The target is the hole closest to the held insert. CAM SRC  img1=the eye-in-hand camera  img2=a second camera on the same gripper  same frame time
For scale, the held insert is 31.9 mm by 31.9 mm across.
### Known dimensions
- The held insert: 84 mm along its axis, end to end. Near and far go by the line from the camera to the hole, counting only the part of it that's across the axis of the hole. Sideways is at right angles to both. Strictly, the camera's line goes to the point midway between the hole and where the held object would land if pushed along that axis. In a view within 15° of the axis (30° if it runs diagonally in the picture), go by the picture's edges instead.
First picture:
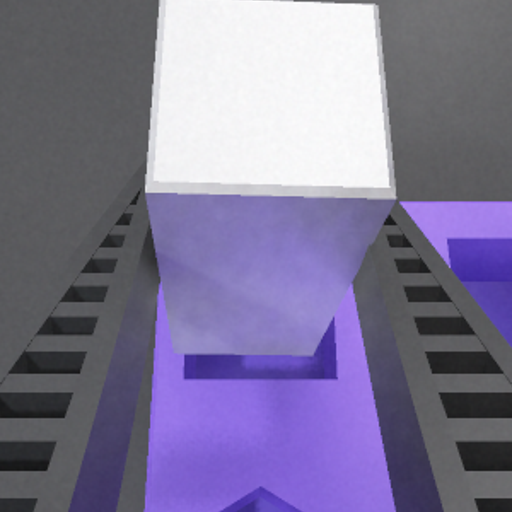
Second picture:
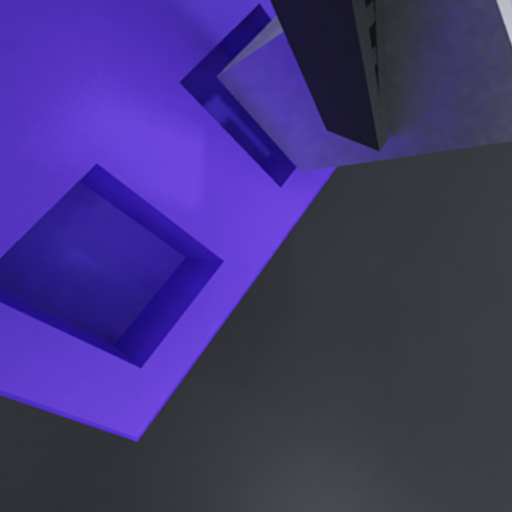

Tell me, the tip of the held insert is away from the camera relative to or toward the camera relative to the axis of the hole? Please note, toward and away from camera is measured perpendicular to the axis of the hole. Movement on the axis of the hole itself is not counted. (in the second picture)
away
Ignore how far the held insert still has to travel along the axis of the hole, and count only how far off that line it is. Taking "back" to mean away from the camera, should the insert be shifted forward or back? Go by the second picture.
forward
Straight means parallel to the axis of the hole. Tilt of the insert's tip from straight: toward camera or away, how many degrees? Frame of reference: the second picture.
Away, 3°
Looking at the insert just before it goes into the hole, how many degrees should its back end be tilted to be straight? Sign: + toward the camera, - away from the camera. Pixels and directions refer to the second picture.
-3°
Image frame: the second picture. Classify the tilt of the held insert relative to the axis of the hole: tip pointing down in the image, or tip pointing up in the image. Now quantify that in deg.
up, 1°
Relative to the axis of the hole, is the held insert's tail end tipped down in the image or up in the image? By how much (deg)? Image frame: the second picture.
down, 1°
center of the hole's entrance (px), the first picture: (260, 305)
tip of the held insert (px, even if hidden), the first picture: (243, 290)
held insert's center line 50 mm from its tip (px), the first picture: (256, 197)
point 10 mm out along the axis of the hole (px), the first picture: (260, 292)
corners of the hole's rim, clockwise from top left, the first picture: (189, 238), (330, 238), (337, 380), (183, 380)
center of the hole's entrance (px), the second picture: (270, 100)
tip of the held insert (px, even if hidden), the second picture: (292, 93)
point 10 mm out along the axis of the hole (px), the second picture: (287, 92)
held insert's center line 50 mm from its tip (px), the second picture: (407, 43)
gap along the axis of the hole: 5.8 mm
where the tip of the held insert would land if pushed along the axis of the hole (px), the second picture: (282, 97)
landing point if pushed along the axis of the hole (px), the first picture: (244, 297)
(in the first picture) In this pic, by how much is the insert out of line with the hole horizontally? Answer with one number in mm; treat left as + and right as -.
+3.9 mm
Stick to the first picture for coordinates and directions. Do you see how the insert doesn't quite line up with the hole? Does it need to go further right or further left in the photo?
It needs to go further right.
